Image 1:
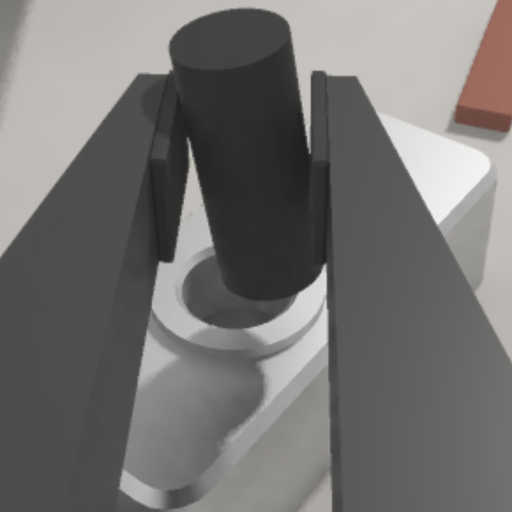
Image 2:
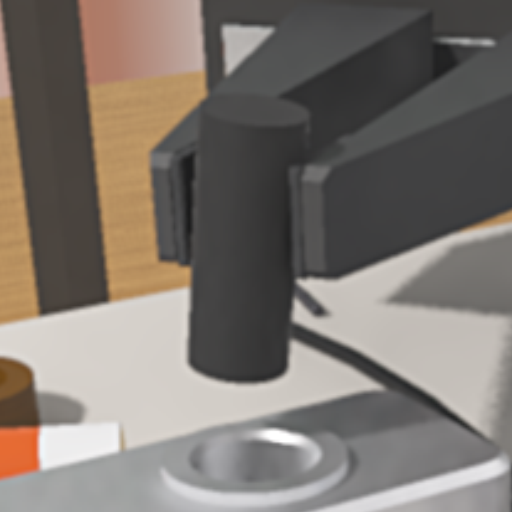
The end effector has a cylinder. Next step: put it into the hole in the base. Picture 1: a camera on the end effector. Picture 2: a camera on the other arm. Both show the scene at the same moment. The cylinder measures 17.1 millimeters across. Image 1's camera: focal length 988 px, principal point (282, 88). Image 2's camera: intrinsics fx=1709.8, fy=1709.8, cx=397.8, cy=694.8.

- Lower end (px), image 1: (272, 262)
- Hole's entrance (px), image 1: (237, 283)
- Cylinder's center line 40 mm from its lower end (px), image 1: (231, 47)
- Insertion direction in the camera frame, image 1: [0.00, 0.85, 0.53]
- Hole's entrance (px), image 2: (254, 455)
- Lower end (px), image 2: (237, 363)
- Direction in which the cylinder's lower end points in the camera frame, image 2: [-0.11, 0.82, 0.55]
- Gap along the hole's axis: 12.3 mm
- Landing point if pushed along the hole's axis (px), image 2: (242, 432)
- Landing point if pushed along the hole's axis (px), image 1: (272, 318)
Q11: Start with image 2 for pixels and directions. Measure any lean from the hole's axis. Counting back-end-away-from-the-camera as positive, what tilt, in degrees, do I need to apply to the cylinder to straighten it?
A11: 4 degrees
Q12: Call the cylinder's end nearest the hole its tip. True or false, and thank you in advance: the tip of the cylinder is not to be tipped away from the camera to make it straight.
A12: True
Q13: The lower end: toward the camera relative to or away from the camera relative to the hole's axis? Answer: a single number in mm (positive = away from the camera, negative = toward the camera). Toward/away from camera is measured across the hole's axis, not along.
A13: 10.3
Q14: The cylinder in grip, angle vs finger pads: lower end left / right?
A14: Left
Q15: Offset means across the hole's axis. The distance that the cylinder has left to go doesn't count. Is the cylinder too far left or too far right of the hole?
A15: left
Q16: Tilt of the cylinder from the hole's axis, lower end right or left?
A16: Left
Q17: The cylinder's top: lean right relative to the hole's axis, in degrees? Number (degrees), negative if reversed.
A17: 7
